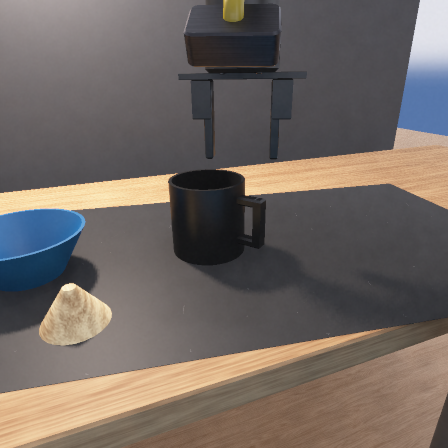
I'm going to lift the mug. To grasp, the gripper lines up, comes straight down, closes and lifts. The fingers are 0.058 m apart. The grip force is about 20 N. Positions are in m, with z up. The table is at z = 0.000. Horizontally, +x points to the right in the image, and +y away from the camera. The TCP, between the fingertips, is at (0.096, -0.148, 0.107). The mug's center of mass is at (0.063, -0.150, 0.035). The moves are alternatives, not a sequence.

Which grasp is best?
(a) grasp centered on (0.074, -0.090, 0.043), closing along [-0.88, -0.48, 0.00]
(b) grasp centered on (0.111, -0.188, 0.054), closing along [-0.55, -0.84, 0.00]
(b)

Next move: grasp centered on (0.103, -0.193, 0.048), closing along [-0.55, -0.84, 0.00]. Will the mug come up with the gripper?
Yes

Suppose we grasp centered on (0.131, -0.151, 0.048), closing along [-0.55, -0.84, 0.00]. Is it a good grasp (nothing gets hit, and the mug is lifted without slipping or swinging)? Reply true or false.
false

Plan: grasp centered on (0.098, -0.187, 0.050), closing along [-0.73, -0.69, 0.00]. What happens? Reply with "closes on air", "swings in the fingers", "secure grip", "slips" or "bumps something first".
secure grip

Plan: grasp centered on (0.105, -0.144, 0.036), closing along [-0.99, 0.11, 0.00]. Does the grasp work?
Yes.

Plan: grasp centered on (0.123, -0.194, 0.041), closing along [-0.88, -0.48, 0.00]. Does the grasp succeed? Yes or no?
No

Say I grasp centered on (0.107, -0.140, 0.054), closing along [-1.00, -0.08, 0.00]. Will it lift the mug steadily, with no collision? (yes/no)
yes

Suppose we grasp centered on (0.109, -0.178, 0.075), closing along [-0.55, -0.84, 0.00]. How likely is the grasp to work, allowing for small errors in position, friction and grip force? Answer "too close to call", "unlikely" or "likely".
unlikely

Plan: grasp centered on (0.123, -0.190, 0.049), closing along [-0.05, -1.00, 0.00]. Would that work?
No.
